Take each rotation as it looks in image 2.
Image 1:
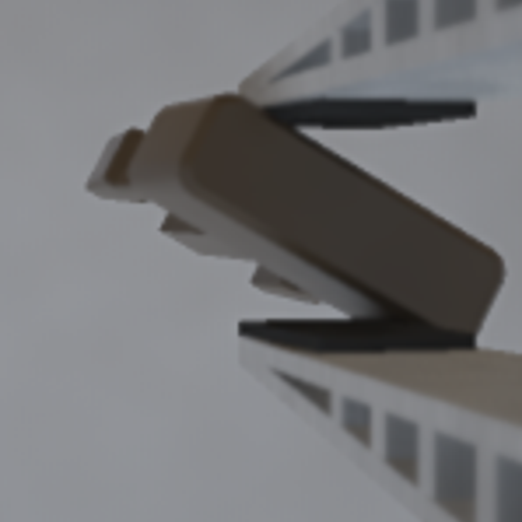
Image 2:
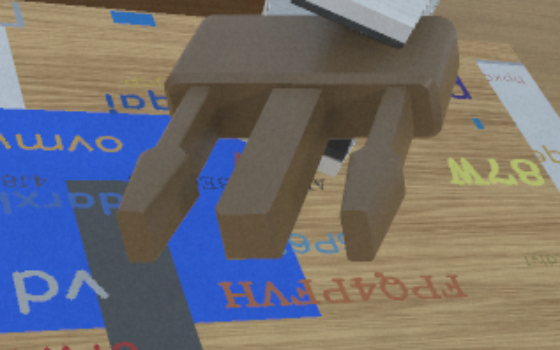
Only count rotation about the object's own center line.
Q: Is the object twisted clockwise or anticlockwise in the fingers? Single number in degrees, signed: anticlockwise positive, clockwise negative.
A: +29

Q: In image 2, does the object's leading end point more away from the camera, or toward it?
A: Toward
